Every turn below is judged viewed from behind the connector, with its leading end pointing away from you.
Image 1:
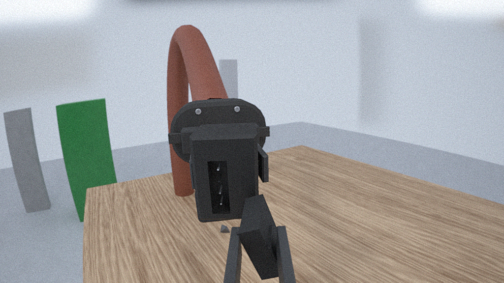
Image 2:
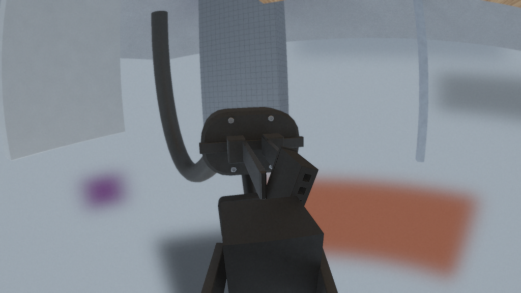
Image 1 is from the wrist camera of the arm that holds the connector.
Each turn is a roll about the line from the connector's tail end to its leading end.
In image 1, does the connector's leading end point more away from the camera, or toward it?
Away
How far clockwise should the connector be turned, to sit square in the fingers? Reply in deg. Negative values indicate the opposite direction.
19
